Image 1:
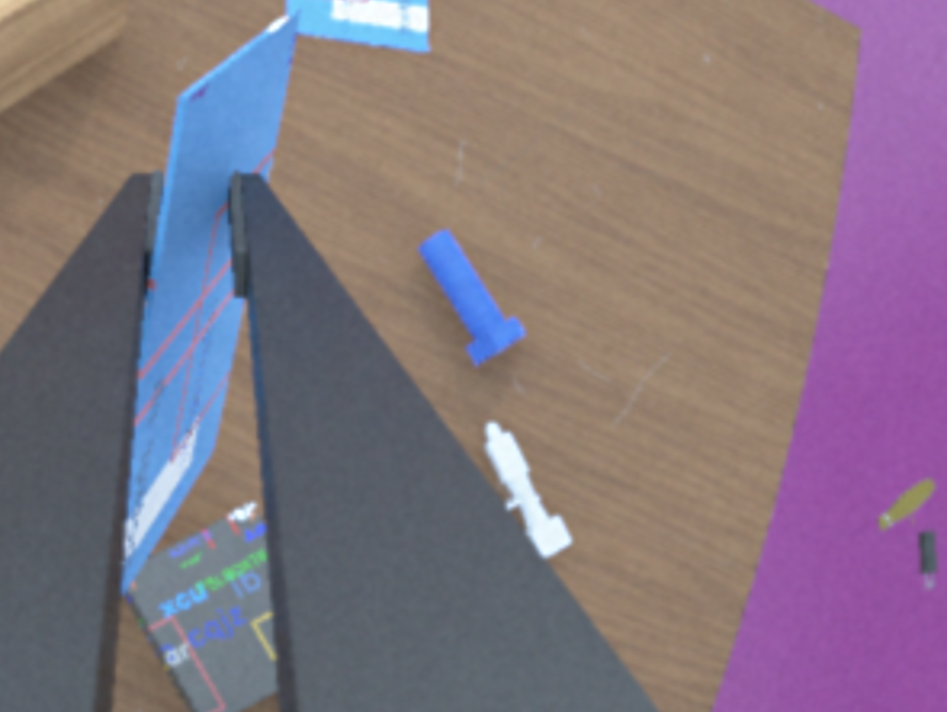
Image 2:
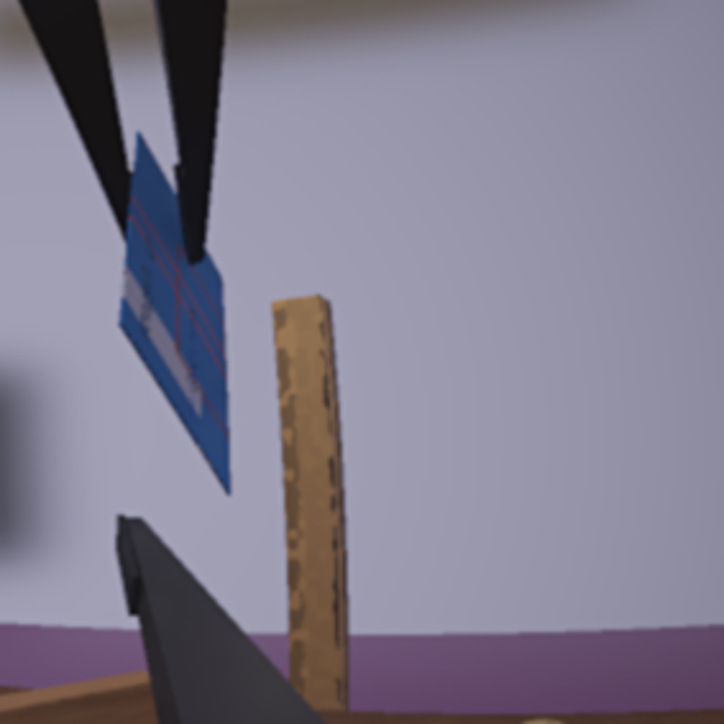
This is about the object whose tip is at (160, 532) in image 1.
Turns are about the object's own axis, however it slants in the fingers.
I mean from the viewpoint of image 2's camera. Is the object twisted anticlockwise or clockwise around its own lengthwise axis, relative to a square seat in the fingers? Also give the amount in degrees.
19° anticlockwise

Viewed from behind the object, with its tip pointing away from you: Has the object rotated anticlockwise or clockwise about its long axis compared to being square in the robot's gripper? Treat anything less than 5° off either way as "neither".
clockwise
